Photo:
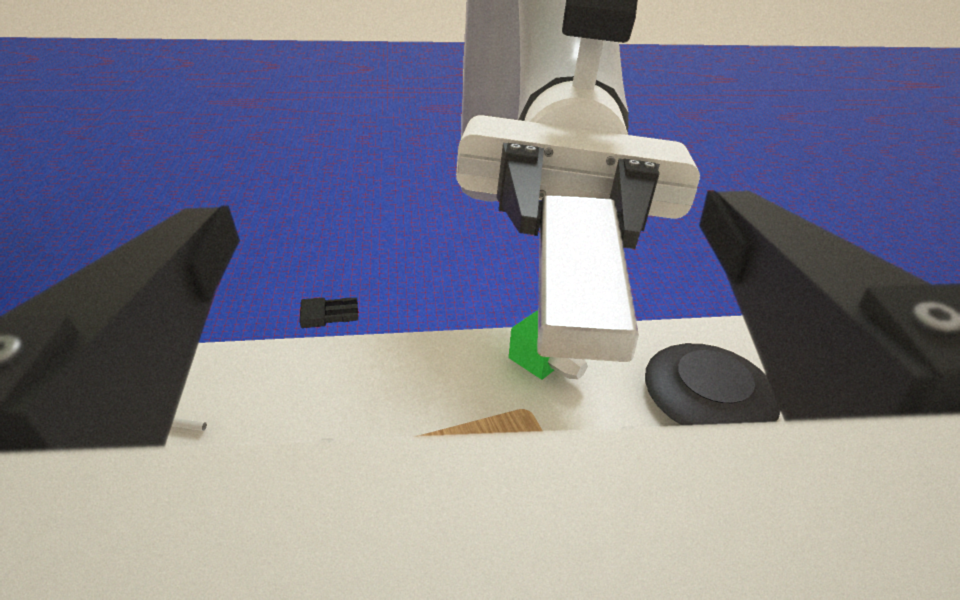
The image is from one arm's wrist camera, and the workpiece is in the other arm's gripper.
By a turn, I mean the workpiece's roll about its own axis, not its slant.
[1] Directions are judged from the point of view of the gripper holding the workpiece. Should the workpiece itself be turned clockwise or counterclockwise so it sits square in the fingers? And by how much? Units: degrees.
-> Counterclockwise, 4 deg

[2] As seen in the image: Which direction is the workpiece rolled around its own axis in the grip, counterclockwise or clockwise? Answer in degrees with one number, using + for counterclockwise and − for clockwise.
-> 4

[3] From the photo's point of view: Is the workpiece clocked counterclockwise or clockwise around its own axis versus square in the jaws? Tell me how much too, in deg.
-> Counterclockwise, 4 deg
